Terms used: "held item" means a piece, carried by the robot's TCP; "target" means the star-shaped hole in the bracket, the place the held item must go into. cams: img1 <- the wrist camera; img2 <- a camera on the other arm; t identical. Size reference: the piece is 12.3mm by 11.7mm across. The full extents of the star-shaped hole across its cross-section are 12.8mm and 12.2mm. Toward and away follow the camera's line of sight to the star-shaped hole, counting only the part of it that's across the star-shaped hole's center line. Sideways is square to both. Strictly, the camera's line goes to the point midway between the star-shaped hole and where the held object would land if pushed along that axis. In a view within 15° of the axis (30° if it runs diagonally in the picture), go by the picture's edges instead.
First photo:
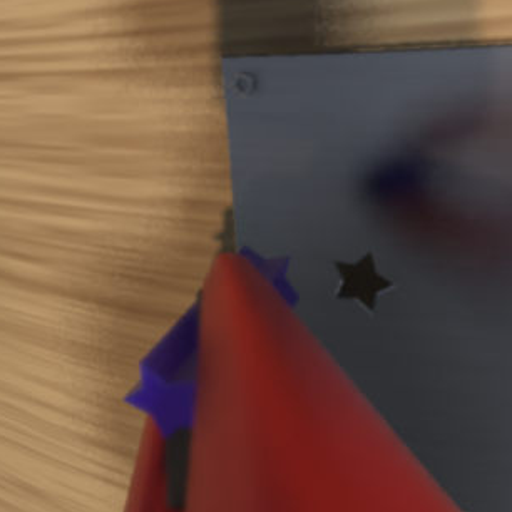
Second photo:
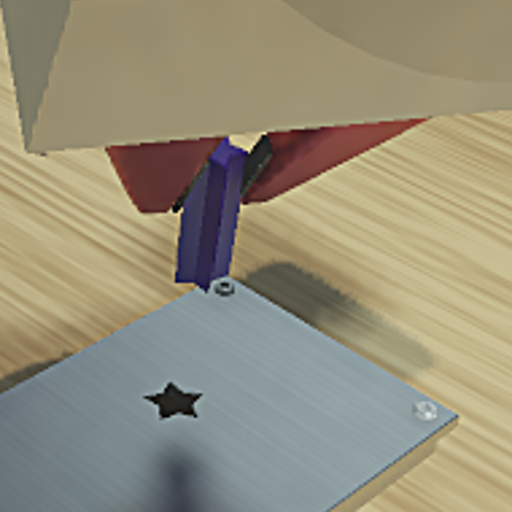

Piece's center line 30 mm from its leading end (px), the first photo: [182, 384]
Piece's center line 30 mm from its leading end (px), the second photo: [213, 166]
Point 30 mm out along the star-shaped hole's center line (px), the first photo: [292, 356]
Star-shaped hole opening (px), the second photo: [175, 401]
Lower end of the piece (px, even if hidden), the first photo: [265, 276]
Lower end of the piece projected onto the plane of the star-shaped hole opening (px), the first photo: [327, 225]
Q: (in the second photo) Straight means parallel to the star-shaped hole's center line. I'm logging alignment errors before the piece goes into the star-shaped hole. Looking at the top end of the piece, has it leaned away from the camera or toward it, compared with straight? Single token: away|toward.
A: toward
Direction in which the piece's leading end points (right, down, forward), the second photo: [-0.07, 0.71, 0.70]
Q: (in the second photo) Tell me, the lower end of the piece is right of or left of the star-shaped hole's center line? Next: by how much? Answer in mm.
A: Right, 2.7 mm
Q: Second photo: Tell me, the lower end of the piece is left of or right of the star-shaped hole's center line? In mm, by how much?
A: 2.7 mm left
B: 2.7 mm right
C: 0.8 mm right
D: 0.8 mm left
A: B
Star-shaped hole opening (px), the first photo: [360, 282]
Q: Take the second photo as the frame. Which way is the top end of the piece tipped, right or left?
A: It's tipped right.
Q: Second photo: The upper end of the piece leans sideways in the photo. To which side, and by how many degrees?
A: Right, 2°
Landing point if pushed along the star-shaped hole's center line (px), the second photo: [190, 366]
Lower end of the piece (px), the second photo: [198, 274]
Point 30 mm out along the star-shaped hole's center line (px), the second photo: [184, 290]
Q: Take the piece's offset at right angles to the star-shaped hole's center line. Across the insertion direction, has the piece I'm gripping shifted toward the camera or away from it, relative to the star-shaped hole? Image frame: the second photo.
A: It has shifted away from the camera.
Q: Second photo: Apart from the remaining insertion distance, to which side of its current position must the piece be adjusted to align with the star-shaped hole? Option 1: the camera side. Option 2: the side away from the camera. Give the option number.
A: 1
